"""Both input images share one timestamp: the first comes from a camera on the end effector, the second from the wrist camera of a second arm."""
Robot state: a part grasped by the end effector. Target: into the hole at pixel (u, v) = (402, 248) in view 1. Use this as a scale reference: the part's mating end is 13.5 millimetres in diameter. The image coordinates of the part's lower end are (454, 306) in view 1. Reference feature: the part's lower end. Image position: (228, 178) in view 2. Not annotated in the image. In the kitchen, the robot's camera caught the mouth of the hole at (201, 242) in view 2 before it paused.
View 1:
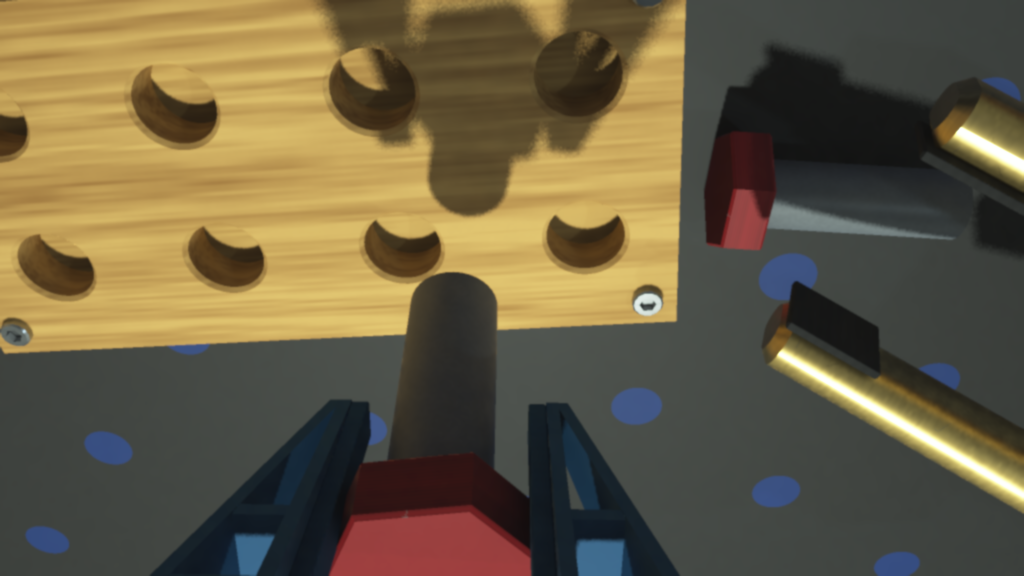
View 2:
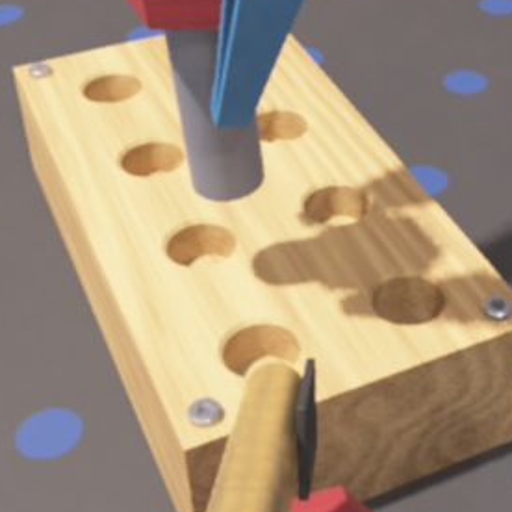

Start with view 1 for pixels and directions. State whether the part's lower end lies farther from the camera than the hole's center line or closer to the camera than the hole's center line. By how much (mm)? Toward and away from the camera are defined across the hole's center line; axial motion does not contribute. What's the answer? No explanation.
6.8 mm closer
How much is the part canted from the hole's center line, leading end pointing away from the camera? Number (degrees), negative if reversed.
-3
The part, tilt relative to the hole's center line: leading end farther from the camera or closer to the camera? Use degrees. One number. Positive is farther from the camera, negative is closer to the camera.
-3
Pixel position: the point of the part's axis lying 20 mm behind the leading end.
(446, 400)
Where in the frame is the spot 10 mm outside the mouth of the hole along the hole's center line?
(393, 279)
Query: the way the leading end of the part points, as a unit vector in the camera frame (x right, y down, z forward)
[0.00, -0.62, 0.78]
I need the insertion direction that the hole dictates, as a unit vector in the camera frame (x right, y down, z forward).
[0.04, -0.58, 0.82]
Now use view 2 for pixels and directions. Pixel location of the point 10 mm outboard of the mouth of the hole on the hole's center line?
(196, 202)
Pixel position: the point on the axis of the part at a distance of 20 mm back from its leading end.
(214, 88)
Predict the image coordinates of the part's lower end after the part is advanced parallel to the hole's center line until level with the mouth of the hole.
(237, 273)
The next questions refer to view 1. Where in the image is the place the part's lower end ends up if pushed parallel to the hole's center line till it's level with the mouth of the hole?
(466, 229)
